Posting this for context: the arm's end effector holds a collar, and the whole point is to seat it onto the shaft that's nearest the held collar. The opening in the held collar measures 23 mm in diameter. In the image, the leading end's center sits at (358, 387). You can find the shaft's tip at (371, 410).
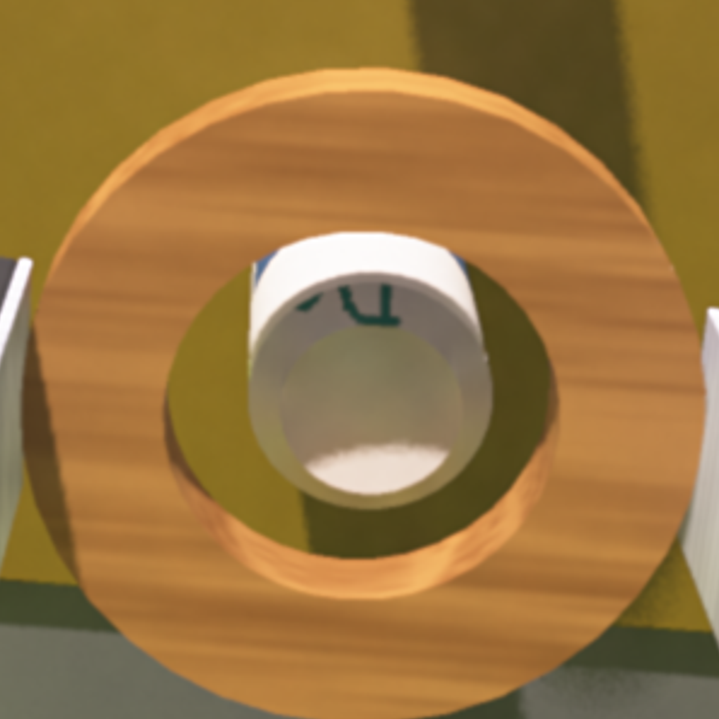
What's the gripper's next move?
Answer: It's lined up and straight, so slide it straight on.
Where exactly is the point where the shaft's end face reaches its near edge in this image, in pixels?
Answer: (363, 325)
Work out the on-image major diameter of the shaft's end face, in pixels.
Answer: 182 px
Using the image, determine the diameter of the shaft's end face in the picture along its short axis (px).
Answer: 167 px
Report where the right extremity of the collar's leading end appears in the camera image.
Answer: (690, 359)
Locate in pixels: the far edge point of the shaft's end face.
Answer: (378, 492)
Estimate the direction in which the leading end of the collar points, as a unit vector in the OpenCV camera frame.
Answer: [0.04, -0.30, 0.95]
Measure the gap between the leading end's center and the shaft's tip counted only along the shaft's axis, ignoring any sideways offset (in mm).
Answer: 1.5 mm
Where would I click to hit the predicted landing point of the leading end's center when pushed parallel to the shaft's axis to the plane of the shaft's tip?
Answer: (357, 377)
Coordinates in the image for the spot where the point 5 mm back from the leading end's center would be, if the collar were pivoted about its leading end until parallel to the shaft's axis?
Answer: (360, 420)
